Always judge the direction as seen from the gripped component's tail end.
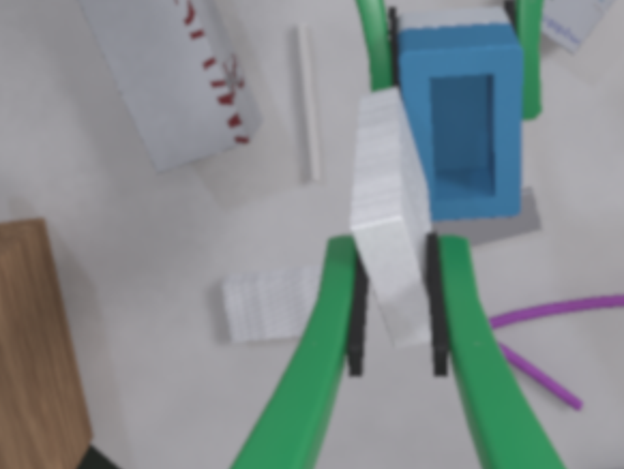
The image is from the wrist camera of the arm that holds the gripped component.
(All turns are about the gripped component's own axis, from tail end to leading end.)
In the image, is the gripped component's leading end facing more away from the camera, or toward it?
Away

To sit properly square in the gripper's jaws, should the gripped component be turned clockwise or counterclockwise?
Clockwise
